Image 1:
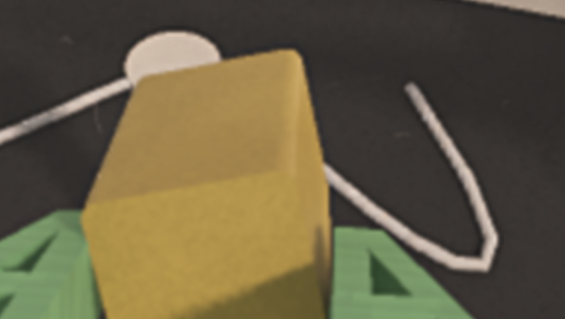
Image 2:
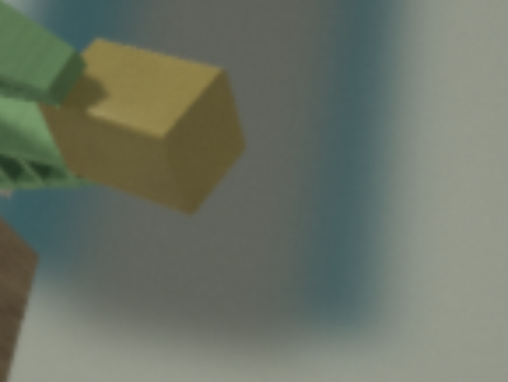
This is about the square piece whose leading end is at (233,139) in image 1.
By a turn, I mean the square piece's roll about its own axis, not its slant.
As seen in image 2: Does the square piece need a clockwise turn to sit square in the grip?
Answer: No

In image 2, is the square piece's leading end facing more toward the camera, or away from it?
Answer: Toward
